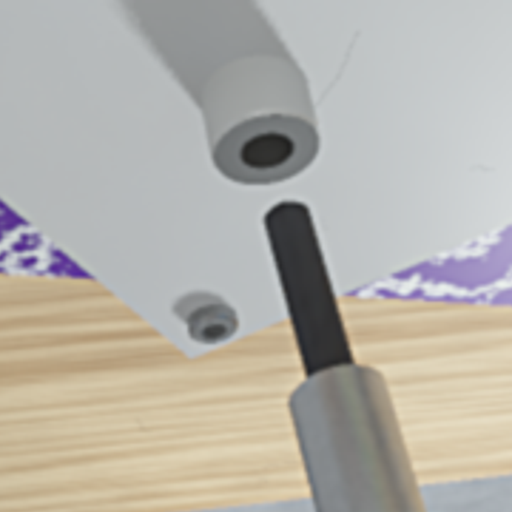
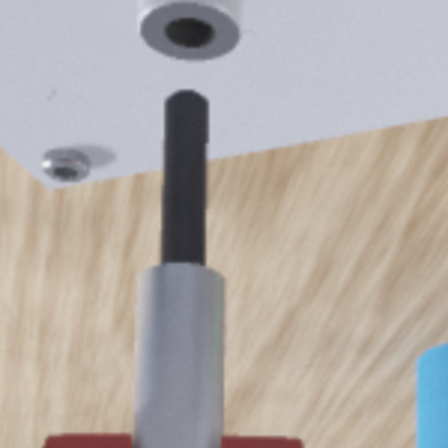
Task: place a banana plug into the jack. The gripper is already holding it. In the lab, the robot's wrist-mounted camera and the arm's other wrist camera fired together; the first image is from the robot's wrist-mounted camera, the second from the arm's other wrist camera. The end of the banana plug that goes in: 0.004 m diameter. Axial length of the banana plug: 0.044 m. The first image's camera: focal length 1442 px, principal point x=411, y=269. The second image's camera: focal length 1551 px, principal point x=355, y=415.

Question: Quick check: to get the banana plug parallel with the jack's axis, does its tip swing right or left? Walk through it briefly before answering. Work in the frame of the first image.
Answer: Tip at x=285, y=211
20 mm back along its center line: x=343, y=415
If it were straight, that would be at x=333, y=420
The difference has a component of 10.7 px right
At about 13.41 px/mm, that's 10.7 / 13.41 = 0.8 mm
Its back end leans asin(0.8 / 20) = 2° that way, so its tip points left
Answer: right

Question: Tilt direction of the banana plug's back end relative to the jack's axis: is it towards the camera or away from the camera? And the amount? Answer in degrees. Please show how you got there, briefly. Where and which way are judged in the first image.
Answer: Tip at x=285, y=211
20 mm back along its center line: x=343, y=415
If it were straight, that would be at x=333, y=420
The difference has a component of 1.9 px towards the camera
At about 6.35 px/mm, that's 1.9 / 6.35 = 0.3 mm
Its back end leans asin(0.3 / 20) = 1° that way, so its tip points away from the camera
Answer: 1° towards

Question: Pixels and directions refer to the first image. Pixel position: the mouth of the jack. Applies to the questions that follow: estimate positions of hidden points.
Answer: x=267, y=150

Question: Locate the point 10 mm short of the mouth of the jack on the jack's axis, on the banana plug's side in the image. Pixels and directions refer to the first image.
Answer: x=288, y=244

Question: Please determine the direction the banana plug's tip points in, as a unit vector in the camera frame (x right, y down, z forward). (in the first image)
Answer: [-0.27, -0.79, 0.56]

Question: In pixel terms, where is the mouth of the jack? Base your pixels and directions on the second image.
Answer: x=190, y=32

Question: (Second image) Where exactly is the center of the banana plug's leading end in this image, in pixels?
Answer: x=187, y=97

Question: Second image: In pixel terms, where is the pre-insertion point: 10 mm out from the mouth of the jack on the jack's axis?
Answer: x=185, y=127

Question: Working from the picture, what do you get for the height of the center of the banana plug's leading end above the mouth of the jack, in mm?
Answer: 6.6

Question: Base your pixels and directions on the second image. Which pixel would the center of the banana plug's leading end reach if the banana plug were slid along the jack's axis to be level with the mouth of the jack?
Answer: x=190, y=34

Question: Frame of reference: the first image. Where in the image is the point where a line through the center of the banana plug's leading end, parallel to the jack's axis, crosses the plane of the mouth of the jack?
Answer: x=271, y=149

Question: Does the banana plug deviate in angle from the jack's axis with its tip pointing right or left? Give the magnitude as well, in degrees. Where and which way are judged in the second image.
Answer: 1° left
